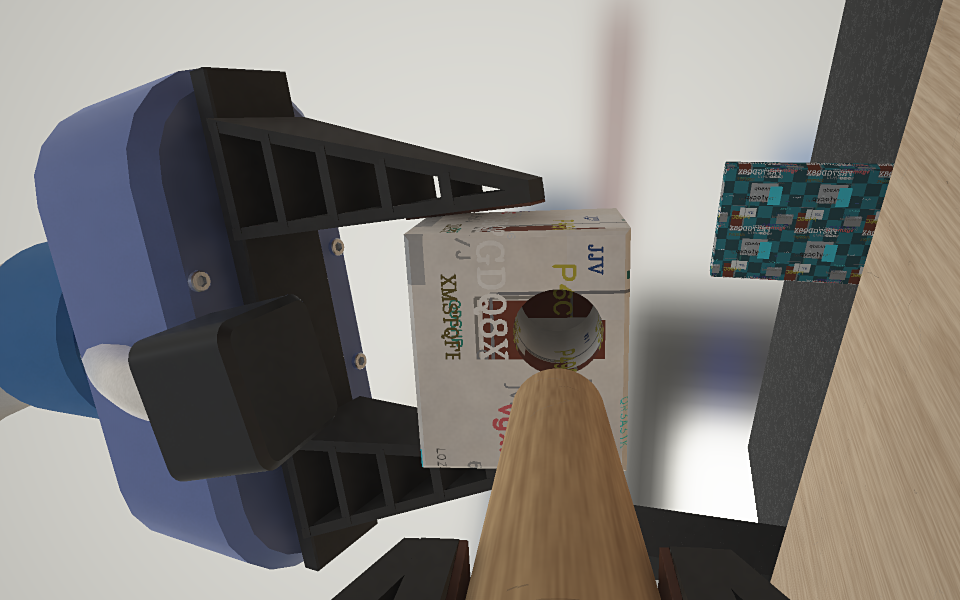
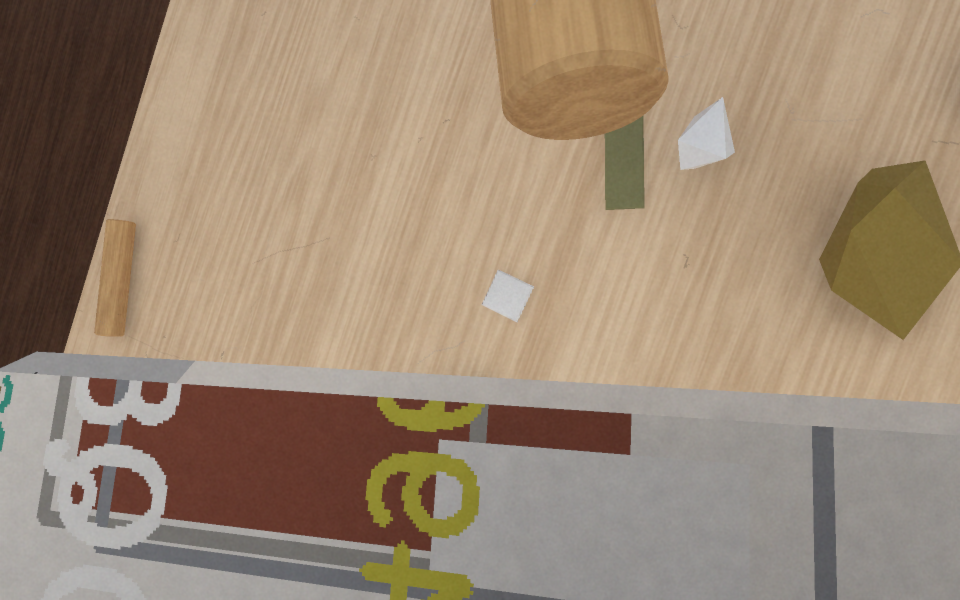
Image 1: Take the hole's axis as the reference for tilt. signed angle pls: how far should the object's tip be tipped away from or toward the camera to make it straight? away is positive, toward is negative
-9°

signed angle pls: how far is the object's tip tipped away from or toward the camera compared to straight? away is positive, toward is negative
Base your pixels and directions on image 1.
+9°

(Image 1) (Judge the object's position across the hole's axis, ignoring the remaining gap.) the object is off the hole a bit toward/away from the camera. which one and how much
away, 4.2 mm
